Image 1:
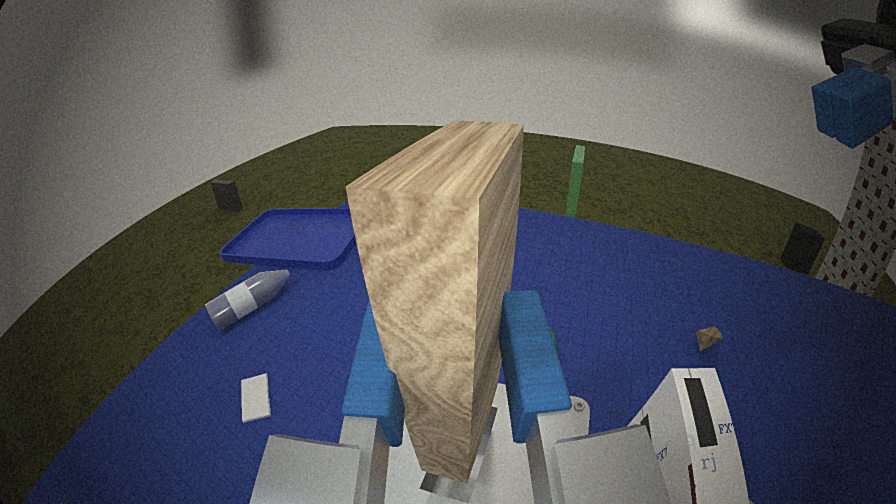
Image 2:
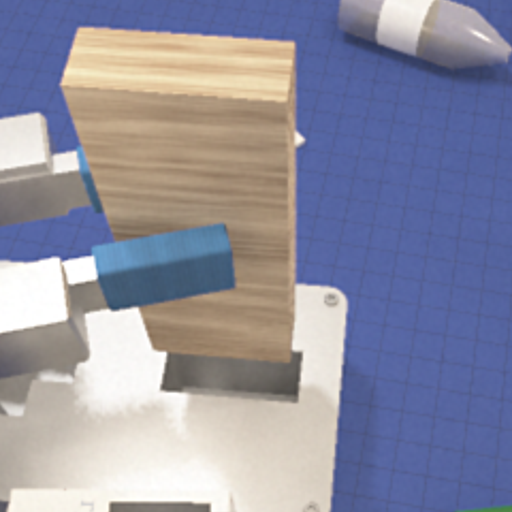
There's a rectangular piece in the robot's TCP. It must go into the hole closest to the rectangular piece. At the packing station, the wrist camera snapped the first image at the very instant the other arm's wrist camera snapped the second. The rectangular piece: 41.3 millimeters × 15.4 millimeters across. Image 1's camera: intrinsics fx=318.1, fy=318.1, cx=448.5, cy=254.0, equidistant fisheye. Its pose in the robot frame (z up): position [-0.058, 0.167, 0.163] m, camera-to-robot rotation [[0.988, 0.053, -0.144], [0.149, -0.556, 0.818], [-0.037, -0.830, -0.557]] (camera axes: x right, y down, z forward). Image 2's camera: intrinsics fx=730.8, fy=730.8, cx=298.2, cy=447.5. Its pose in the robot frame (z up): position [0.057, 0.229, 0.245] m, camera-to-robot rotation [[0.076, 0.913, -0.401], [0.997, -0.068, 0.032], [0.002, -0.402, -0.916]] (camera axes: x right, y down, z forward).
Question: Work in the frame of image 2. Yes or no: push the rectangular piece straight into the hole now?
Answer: Yes. It's lined up and straight, so push it straight in.
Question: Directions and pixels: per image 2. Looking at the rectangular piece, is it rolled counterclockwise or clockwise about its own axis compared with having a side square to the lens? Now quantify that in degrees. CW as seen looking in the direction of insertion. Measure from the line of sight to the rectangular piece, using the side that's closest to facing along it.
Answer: 16° clockwise
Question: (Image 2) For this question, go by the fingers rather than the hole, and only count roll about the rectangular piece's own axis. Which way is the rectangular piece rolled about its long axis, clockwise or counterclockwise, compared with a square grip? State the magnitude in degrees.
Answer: 19° clockwise
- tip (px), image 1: (463, 425)
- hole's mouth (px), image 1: (461, 447)
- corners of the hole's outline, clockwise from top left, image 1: (455, 397), (497, 407), (468, 503), (419, 488)
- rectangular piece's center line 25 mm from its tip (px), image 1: (463, 389)
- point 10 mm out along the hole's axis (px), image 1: (461, 438)
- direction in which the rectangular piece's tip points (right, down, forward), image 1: [0.03, 0.83, 0.56]
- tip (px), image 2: (224, 334)
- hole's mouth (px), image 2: (232, 371)
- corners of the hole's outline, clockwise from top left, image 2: (169, 340), (303, 351), (297, 403), (159, 391)
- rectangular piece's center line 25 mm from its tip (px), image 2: (216, 285)
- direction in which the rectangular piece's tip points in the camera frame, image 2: [0.00, 0.40, 0.92]
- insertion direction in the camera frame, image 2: [0.00, 0.40, 0.92]
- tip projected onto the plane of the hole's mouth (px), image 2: (231, 372)
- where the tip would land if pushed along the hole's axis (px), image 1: (463, 448)
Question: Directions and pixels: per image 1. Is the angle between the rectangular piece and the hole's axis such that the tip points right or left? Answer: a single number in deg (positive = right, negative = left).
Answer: 0
